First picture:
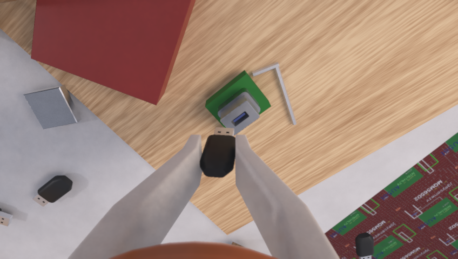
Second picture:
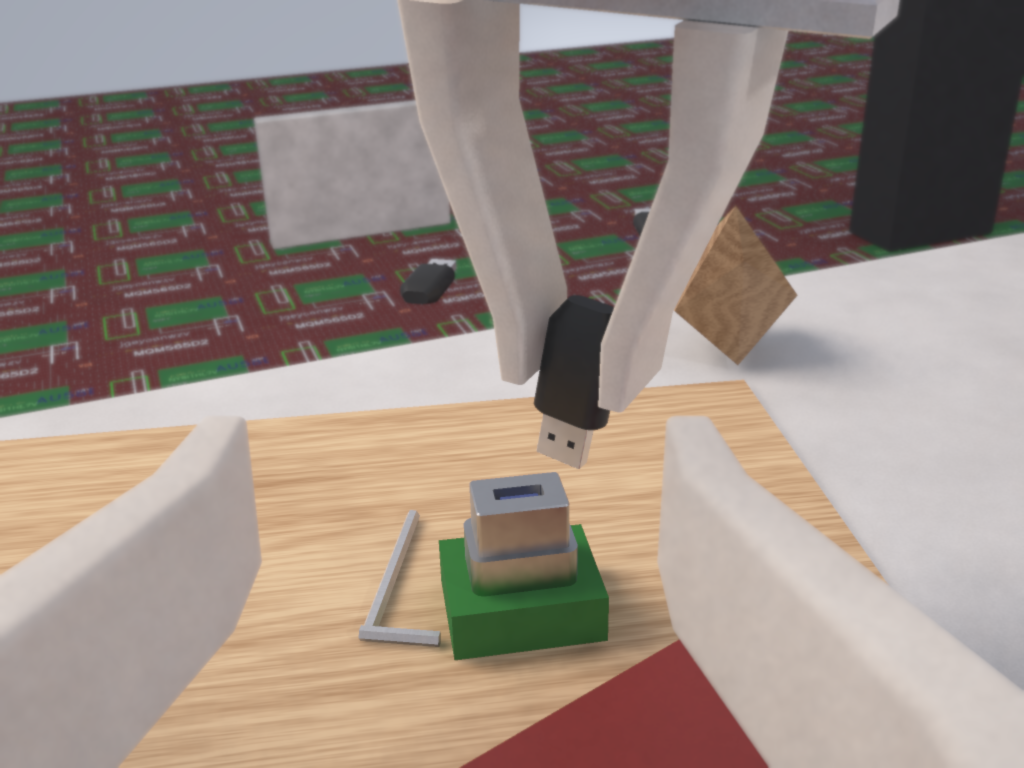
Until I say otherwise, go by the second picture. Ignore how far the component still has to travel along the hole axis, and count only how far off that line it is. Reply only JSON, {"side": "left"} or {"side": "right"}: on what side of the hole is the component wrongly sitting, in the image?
{"side": "right"}
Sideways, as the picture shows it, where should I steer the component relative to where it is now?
Further left
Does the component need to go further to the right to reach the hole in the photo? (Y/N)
N
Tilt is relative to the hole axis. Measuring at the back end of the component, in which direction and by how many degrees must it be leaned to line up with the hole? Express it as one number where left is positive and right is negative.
+10°
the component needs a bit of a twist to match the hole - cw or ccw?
ccw
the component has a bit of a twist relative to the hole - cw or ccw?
cw
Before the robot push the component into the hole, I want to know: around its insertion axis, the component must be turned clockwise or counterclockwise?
Counterclockwise
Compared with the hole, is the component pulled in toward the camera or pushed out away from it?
Pulled in
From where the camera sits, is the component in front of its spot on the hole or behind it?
in front
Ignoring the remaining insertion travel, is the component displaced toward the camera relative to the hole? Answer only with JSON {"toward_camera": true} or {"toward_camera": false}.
{"toward_camera": true}
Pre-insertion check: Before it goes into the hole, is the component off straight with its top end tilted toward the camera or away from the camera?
Its top end is tilted 2° away from the camera.
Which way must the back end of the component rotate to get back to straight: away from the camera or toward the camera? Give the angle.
Toward the camera, 2°
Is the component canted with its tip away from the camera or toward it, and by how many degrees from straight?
Tip toward the camera, 2°
